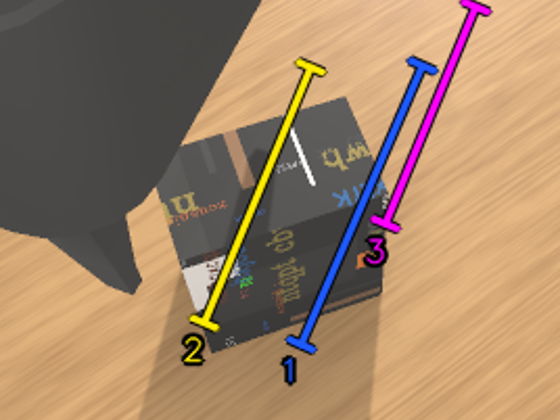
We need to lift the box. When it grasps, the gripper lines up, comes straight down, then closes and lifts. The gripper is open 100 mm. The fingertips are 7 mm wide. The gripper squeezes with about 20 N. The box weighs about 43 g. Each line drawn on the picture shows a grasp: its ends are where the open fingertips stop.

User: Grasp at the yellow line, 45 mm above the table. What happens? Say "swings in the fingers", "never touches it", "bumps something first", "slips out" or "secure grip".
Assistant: secure grip
